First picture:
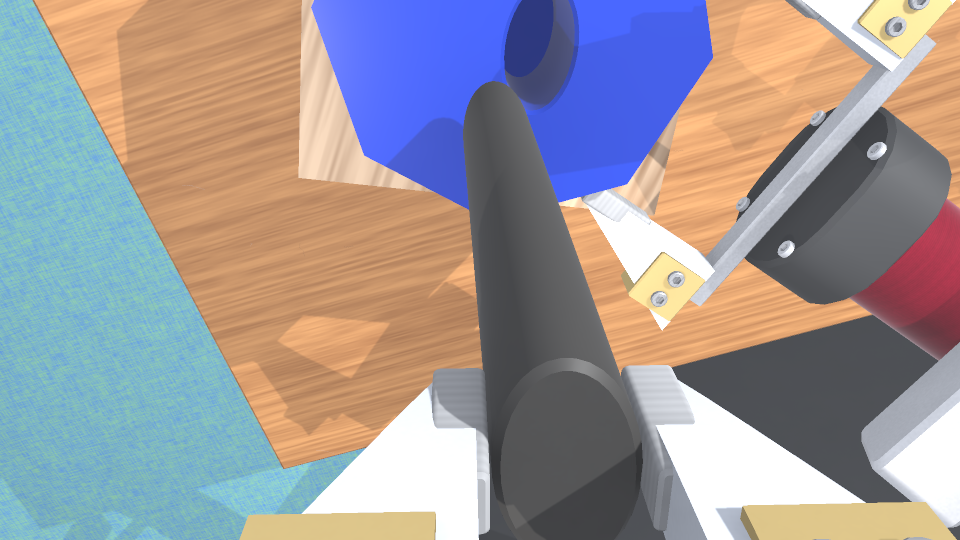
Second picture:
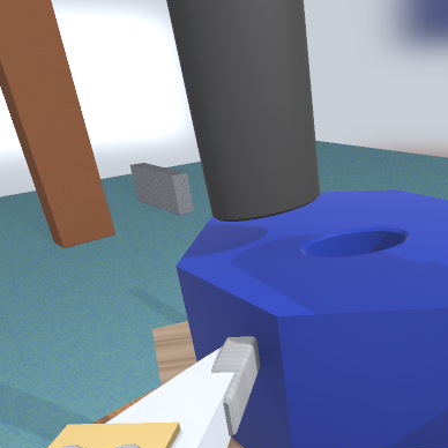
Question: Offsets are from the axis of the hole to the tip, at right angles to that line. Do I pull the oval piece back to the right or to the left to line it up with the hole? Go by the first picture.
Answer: right
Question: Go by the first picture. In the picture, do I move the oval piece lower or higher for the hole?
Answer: Move it higher in the picture.
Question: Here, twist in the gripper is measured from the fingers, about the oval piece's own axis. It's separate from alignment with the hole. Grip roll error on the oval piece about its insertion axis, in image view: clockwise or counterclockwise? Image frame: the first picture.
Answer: counterclockwise
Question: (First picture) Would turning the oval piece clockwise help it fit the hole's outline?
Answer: Yes.
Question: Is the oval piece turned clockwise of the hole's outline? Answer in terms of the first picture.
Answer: No.
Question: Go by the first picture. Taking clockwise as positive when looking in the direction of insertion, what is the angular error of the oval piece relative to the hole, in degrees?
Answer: -12.8°
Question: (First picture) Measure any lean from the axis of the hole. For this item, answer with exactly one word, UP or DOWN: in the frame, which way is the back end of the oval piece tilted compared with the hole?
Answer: DOWN
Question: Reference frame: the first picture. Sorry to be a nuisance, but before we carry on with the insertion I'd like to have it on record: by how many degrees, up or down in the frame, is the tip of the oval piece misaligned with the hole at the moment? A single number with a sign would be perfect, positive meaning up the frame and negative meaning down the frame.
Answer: +2.5°
